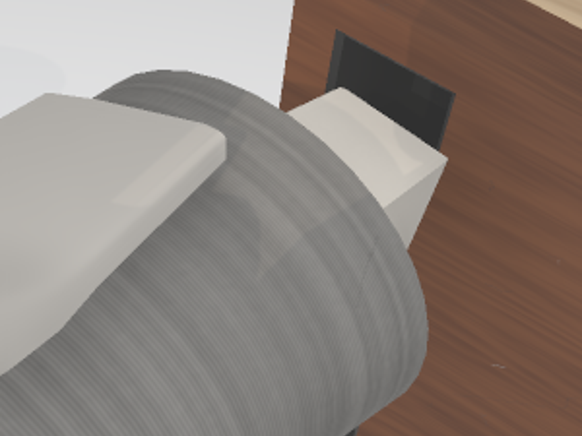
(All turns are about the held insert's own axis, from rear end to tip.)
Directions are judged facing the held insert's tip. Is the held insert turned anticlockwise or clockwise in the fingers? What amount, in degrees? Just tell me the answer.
13° anticlockwise

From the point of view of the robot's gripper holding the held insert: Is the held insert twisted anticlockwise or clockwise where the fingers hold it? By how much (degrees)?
13° clockwise

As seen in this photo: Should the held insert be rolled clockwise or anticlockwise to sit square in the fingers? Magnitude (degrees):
13° anticlockwise

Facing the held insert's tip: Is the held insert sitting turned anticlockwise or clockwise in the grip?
Anticlockwise
